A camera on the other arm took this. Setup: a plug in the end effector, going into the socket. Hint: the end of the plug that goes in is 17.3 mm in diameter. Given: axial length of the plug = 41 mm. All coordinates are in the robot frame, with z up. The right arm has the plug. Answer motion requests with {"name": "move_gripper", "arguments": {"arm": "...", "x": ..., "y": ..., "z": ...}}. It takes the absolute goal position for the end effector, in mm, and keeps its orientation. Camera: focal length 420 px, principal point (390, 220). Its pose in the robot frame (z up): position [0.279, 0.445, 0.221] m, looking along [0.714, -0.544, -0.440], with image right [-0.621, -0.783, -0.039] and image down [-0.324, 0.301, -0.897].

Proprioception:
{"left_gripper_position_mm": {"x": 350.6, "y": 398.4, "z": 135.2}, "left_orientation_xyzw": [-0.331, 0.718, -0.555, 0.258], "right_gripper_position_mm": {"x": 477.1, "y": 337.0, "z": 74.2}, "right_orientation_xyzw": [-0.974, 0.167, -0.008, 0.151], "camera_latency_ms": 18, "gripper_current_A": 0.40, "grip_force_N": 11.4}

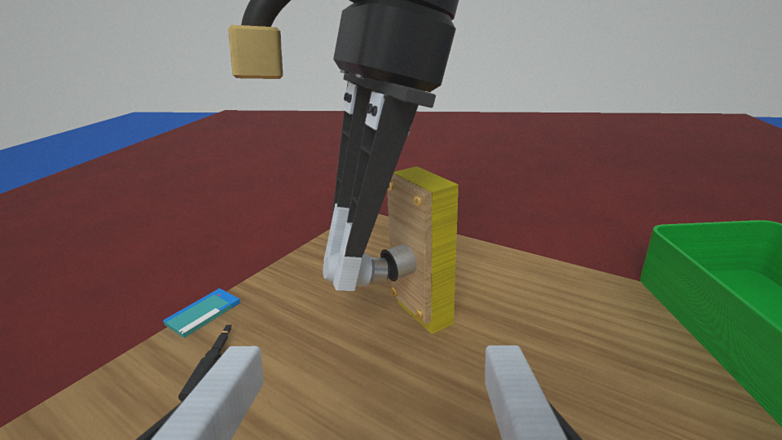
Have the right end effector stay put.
{"name": "move_gripper", "arguments": {"arm": "right", "x": 477.1, "y": 337.0, "z": 74.2}}
